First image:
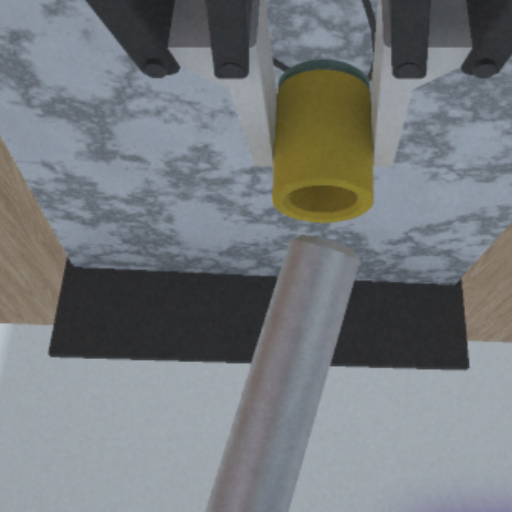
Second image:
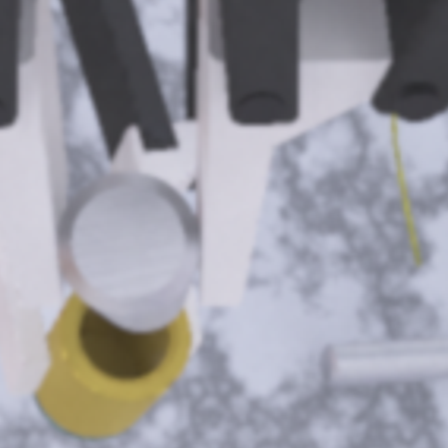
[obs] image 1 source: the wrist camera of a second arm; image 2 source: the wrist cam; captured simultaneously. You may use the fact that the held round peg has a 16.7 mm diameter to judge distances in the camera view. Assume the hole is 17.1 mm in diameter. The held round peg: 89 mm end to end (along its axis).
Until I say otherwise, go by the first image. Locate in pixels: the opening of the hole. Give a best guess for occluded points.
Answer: (323, 203)
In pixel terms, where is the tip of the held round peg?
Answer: (326, 243)
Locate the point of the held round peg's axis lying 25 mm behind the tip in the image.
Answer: (294, 352)
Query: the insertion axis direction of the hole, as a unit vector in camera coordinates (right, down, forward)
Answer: [0.00, -0.88, 0.48]
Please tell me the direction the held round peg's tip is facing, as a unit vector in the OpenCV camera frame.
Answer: [0.28, -0.93, 0.25]
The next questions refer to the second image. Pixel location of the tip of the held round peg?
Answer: (141, 283)
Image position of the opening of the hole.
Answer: (126, 332)
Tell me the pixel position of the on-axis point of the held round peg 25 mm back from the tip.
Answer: (139, 275)
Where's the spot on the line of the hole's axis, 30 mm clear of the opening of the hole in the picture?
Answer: (165, 280)
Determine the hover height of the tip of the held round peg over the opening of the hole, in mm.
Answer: 12.6
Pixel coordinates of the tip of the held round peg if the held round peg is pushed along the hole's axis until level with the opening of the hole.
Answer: (126, 305)
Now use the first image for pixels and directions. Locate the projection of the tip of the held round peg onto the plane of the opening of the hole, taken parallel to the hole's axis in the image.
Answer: (327, 194)
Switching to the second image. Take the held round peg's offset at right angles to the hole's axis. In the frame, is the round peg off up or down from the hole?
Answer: up
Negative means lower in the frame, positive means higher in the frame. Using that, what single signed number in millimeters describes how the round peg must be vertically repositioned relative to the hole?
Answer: -5.2 mm
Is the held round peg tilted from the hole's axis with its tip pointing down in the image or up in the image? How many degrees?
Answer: 16 degrees up
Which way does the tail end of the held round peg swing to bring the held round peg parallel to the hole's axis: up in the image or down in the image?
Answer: Up
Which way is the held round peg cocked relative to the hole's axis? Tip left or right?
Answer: Right
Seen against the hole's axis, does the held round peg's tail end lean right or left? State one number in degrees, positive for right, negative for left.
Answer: -13
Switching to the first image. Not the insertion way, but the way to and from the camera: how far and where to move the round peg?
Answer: 5.1 mm farther from the camera
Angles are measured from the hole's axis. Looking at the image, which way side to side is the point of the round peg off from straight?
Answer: Right
